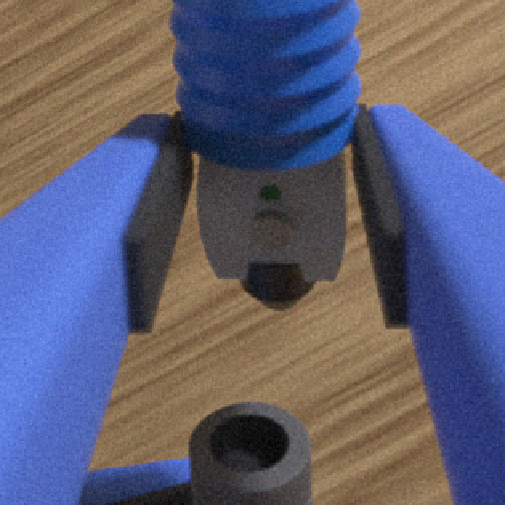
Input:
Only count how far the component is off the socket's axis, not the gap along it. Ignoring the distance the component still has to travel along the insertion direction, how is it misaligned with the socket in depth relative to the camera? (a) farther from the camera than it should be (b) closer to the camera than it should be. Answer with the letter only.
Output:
a
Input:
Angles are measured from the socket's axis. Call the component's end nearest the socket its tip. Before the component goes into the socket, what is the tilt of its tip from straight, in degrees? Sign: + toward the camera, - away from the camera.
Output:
-5°
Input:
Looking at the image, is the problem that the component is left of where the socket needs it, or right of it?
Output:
It's right of it.
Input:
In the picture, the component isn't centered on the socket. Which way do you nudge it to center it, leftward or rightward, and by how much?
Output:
Leftward, 4.5 mm
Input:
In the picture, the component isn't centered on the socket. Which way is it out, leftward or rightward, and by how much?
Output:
Rightward, 4.5 mm
